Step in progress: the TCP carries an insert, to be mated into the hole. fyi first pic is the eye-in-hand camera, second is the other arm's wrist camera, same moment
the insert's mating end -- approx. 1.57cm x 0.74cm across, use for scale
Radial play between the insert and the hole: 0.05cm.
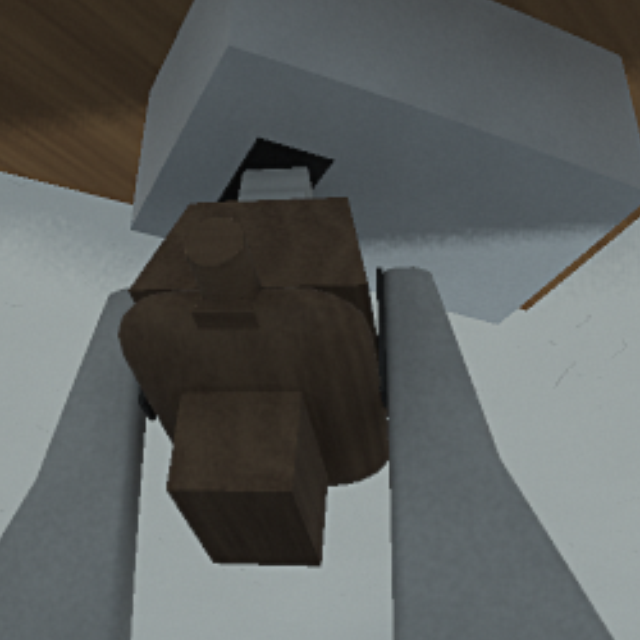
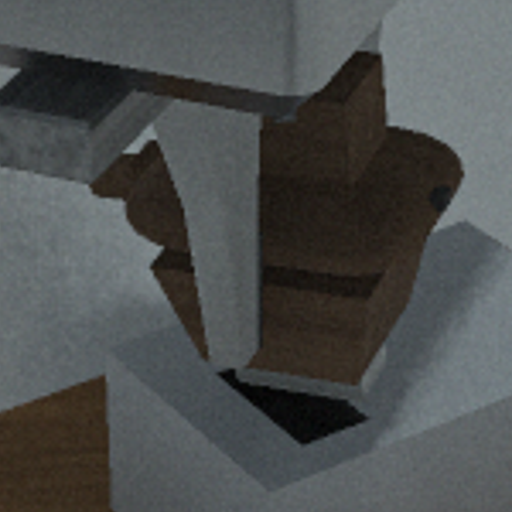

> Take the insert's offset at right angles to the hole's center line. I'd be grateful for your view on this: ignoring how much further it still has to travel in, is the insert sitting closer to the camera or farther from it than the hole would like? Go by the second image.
farther

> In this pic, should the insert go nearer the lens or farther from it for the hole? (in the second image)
Nearer

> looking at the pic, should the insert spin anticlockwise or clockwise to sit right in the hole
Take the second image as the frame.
clockwise

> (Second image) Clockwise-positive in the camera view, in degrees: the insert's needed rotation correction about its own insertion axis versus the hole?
33°

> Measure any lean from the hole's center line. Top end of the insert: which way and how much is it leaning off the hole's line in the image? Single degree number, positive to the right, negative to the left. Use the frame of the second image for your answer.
-5°

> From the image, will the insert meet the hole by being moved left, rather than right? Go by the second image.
Yes

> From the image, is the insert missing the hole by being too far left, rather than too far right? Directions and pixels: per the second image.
No

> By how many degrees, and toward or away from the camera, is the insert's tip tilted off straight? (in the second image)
2 degrees, away from the camera.
